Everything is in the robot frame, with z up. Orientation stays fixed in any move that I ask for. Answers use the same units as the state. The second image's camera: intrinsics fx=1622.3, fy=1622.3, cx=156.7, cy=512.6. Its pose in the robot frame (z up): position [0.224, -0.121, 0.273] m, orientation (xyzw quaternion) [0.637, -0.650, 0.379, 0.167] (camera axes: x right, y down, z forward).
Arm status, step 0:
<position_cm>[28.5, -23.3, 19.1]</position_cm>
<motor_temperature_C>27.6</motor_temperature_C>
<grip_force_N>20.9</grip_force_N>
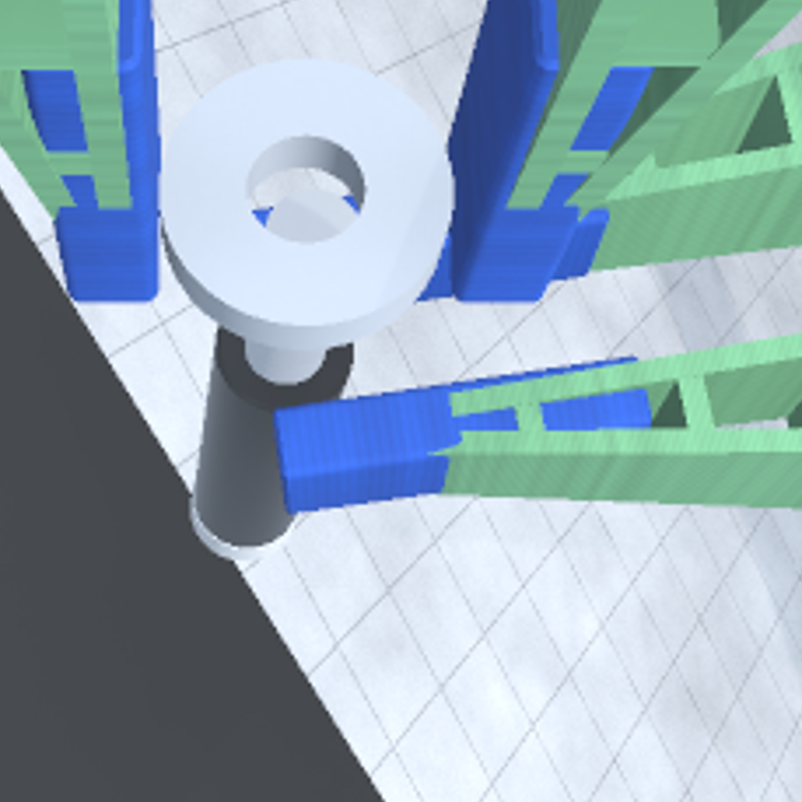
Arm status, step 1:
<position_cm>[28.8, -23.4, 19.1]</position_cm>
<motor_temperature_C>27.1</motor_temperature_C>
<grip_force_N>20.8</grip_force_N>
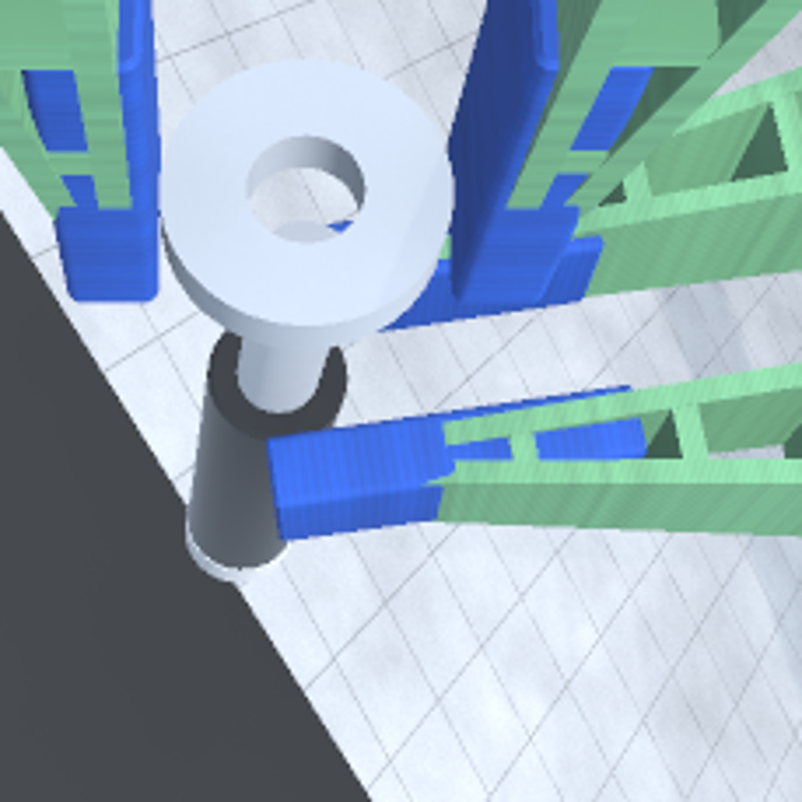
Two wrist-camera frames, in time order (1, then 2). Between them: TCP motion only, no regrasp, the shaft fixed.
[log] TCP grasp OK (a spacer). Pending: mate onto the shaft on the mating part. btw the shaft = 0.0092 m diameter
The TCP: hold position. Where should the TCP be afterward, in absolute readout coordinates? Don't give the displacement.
[28.8, -23.4, 19.1]
